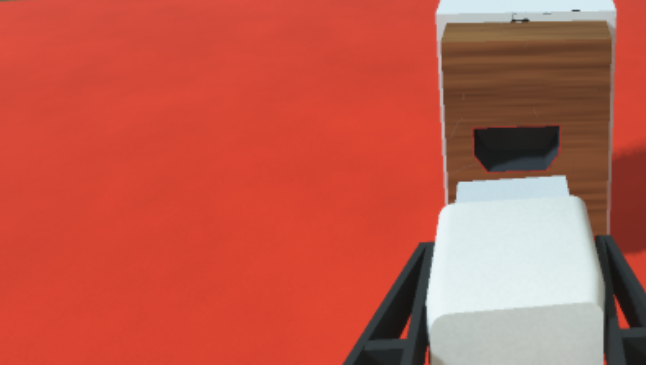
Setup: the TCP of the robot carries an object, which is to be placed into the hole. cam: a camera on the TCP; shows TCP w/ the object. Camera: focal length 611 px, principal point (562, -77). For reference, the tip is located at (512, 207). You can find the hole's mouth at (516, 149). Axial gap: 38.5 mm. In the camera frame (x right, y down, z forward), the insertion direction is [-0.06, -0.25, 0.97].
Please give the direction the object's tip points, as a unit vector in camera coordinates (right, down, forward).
[-0.11, -0.14, 0.98]
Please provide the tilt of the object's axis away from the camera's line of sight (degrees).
33°
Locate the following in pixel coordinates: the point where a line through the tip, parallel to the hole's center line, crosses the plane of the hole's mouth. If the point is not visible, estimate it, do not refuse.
(515, 112)
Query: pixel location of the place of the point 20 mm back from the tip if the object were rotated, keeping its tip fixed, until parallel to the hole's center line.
(510, 279)
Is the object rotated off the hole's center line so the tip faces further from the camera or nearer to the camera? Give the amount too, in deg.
Further, 7°
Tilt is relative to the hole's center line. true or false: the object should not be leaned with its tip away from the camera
true
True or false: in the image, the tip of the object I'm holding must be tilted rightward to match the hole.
True
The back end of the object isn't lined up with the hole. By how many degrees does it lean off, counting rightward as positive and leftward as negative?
+2°
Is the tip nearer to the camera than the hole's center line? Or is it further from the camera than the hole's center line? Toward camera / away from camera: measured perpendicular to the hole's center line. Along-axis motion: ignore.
Nearer
